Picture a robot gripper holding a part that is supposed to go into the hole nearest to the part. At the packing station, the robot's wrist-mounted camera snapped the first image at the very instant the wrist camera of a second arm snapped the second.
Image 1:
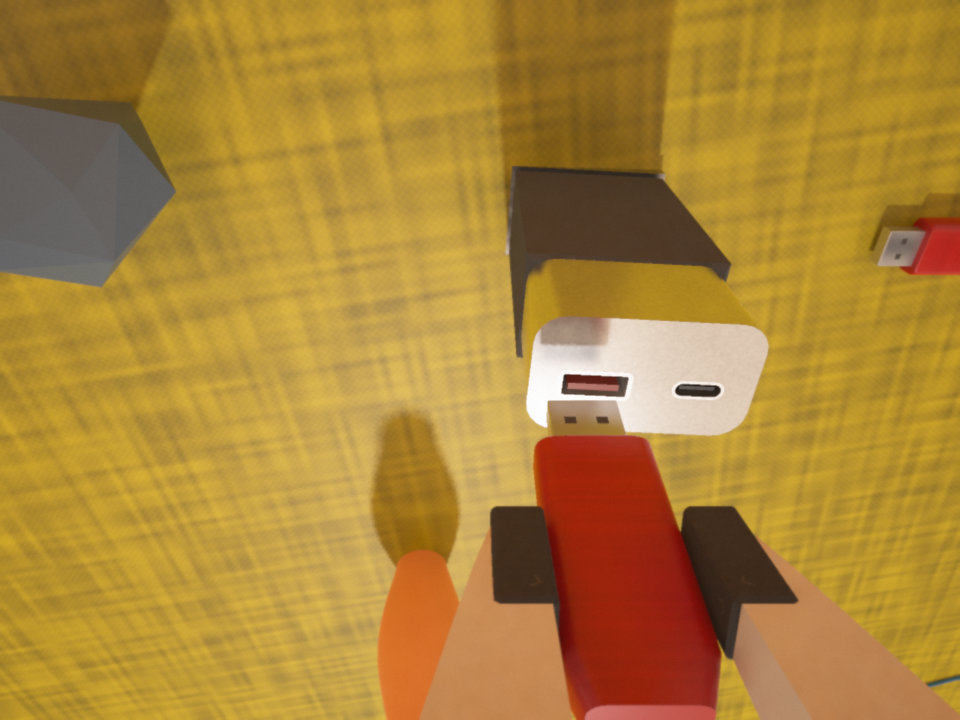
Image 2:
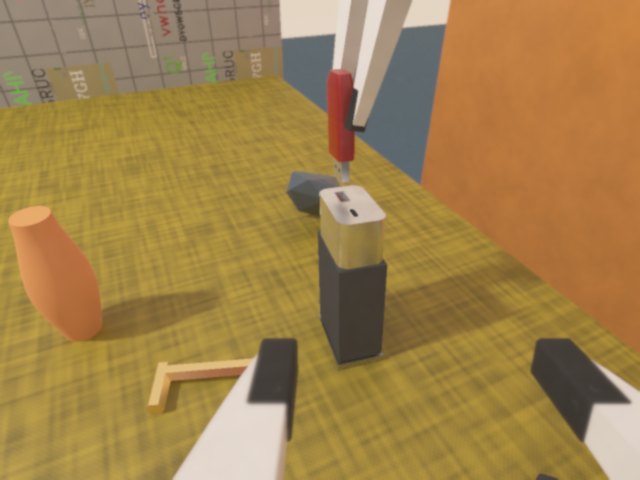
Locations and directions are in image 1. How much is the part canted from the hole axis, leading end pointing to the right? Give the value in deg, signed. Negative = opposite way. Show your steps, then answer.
Leading end at x=580, y=409
50 mm back along its center line: x=642, y=693
If it were straight, that would be at x=638, y=689
The difference has a component of 2.5 px to the right
At about 9.43 px/mm, that's 2.5 / 9.43 = 0.3 mm
Its tail end leans asin(0.3 / 50) = 0° that way
So: 0
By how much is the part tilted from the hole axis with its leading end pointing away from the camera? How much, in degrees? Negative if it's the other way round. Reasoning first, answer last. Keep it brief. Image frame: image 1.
Leading end at x=580, y=409
50 mm back along its center line: x=642, y=693
If it were straight, that would be at x=638, y=689
The difference has a component of 5.2 px further from the camera
At about 5.29 px/mm, that's 5.2 / 5.29 = 1.0 mm
Its tail end leans asin(1.0 / 50) = 1° that way, so its leading end points nearer to the camera
So: -1
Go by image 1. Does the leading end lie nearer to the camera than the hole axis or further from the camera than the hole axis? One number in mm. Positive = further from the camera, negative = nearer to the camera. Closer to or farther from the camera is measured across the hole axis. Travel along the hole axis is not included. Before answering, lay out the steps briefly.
Image 1: leading end at x=580, y=409, hole at x=594, y=385
Image 2: leading end at x=341, y=177, hole at x=342, y=196
Let g be the gap along the axis, d the offset away from image 1's camera, and s the offset to the right in image 1
s ≈ -3.4 mm
In image 1 it looks 3.5 mm out along the axis: 0.58 g + 0.81 d + 0.02 s = 3.5
In image 2 it looks 9.8 mm out along the axis: 0.9 g - 0.25 d - 0.35 s = 9.8
Solving: g = 9.0 mm, d = -2.0 mm
So: -2.0
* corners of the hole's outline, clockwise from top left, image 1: x=563, y=373, x=629, y=376, x=625, y=397, x=560, y=394
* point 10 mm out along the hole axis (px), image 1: x=602, y=418
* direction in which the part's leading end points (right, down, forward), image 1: [0.00, -0.55, 0.84]
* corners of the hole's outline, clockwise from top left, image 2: x=334, y=192, x=343, y=191, x=350, y=200, x=341, y=202
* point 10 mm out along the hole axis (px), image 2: x=342, y=179
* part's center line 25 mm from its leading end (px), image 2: x=341, y=131
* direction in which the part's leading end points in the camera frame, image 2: [0.03, 0.85, 0.53]
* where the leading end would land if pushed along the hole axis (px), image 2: x=341, y=193
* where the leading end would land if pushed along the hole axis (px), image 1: x=574, y=380
